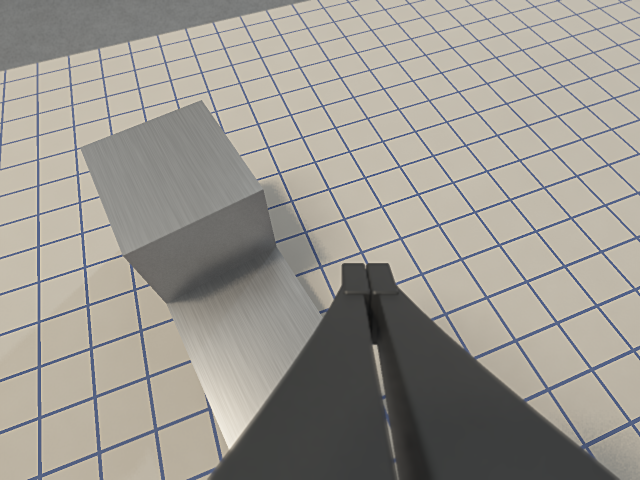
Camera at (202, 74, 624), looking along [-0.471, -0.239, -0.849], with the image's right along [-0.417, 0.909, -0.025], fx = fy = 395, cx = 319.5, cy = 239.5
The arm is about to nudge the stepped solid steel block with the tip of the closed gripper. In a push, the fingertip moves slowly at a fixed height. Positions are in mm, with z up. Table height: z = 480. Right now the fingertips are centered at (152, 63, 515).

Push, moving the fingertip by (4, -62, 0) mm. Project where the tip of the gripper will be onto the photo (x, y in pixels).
(185, 227)

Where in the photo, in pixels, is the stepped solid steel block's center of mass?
(212, 252)

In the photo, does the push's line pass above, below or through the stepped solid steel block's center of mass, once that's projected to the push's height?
Through it

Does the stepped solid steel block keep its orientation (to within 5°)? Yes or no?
Yes

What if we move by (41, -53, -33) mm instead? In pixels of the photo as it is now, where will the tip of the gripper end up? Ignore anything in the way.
(175, 368)

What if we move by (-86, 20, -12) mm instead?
(481, 144)

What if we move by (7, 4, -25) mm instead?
(362, 338)

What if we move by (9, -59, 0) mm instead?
(185, 243)
